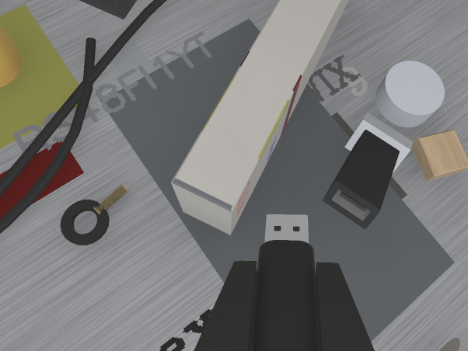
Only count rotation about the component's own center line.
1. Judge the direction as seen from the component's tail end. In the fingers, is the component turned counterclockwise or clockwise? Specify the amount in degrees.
0°
